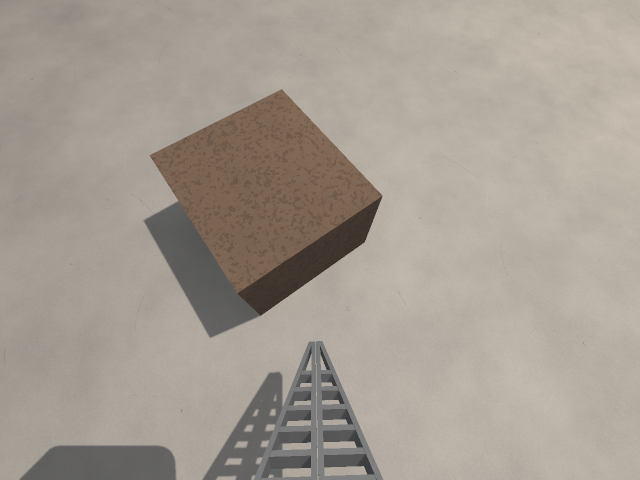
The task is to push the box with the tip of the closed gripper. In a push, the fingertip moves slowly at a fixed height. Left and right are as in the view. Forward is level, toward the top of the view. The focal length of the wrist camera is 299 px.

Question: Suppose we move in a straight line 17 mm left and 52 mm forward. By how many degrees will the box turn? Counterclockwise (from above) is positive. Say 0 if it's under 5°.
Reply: 0

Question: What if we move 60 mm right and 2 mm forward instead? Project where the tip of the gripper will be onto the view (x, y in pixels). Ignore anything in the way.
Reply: [465, 340]

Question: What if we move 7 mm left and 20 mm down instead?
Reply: [300, 348]
